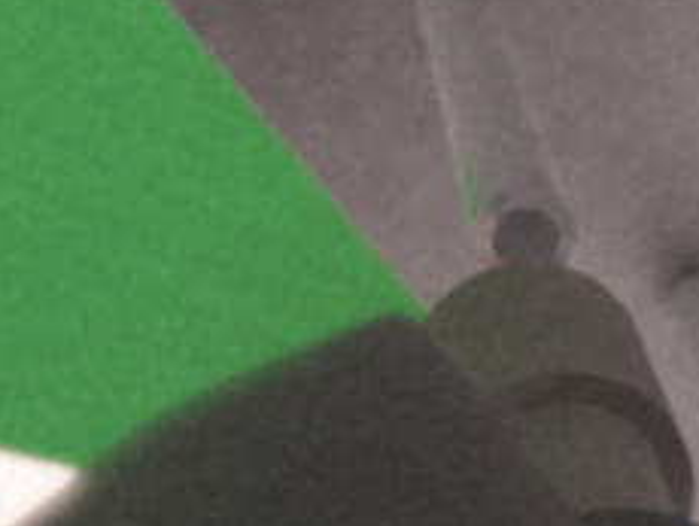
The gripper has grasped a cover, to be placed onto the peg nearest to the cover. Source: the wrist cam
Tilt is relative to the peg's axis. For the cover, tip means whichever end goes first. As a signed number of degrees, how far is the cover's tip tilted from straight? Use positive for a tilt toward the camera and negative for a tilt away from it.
+2°

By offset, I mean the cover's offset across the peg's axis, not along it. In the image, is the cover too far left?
Yes

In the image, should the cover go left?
No

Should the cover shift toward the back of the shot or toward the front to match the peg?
Toward the back

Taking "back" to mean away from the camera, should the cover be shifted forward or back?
back
